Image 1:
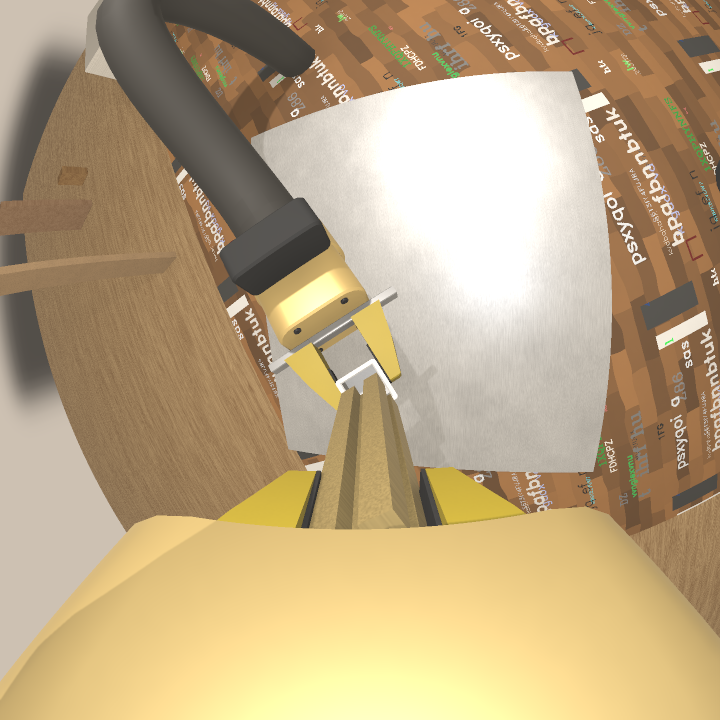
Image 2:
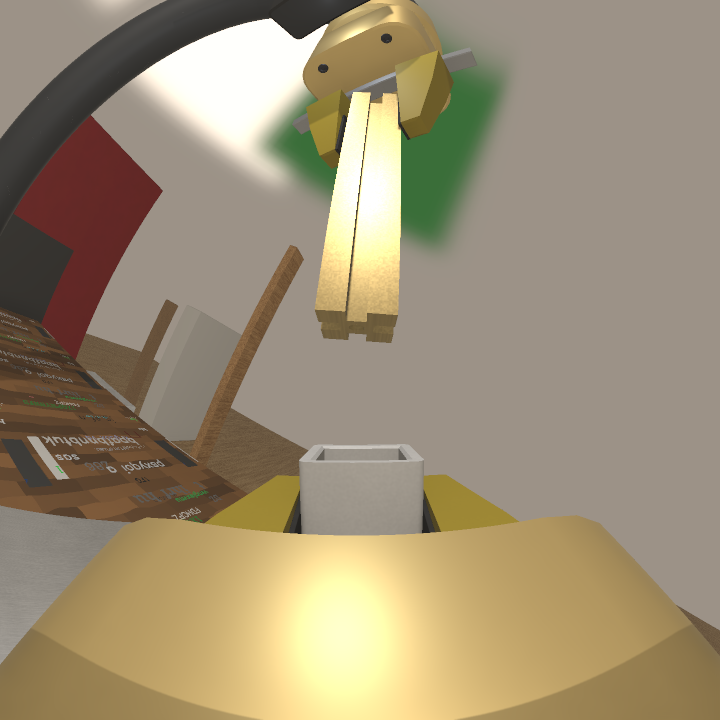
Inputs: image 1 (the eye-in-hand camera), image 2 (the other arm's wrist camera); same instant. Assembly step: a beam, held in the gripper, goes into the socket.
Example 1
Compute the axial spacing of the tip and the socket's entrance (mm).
32 mm
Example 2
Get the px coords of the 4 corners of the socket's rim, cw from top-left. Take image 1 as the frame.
(341,384), (372,364), (391,395), (360,414)
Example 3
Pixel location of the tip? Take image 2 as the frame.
(356,327)
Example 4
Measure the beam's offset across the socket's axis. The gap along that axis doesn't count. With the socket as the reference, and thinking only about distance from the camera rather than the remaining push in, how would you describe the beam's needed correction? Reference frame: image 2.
Closer to the camera
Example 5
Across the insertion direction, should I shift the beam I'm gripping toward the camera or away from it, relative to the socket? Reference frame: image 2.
I should shift it toward the camera.
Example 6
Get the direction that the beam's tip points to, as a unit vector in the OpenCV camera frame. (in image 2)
[-0.08, 0.95, -0.29]
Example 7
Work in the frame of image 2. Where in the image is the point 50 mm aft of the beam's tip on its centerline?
(368,192)
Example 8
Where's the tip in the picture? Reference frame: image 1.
(369,399)
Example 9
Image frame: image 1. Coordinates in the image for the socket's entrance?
(366,389)
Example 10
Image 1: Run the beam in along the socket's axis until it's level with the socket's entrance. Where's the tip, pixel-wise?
(370,392)
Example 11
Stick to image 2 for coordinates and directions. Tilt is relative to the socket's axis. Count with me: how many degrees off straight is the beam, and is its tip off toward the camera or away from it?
10 degrees, toward the camera.
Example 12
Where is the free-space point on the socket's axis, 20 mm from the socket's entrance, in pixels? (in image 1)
(365,393)
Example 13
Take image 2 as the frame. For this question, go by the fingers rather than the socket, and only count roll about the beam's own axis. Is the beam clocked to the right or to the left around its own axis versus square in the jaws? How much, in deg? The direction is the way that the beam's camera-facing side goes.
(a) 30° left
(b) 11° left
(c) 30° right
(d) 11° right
c
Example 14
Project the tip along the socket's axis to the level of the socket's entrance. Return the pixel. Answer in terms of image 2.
(357,450)
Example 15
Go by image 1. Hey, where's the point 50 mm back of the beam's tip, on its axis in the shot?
(370,444)
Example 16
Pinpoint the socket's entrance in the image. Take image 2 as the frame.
(361,452)
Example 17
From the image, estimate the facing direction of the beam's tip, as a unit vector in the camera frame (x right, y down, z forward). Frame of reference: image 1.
[0.02, -0.18, 0.98]
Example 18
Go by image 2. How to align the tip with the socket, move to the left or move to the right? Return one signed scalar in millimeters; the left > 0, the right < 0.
-1
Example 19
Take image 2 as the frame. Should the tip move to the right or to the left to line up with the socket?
right
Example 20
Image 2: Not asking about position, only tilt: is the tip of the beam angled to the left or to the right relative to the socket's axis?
left
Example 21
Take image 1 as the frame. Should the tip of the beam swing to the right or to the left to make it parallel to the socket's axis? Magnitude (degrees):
right, 1°
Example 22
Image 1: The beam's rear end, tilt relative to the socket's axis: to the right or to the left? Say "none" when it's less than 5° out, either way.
none
